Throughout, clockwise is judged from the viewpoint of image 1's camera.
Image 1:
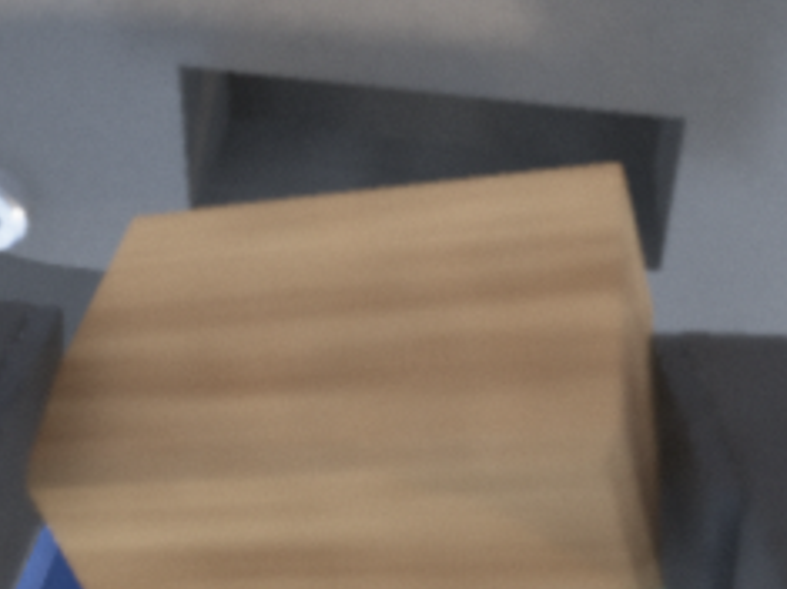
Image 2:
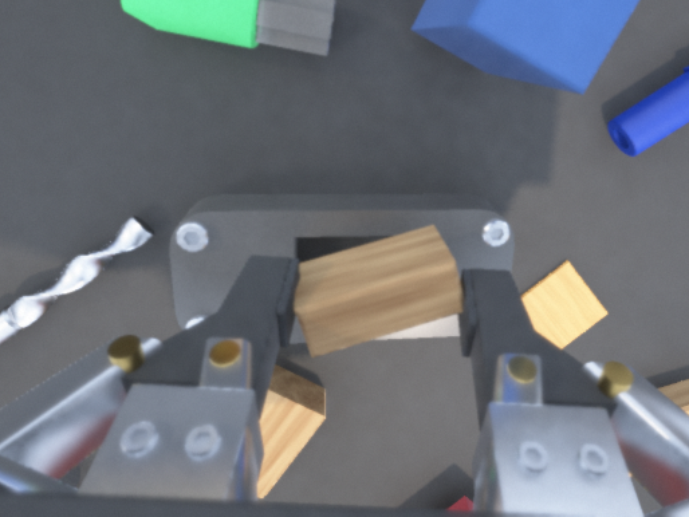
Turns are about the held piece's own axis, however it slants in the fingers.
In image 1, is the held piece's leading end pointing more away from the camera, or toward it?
away
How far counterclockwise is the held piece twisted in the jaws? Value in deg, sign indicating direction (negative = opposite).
18
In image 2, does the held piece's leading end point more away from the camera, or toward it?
away
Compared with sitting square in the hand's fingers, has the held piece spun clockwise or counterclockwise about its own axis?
counterclockwise
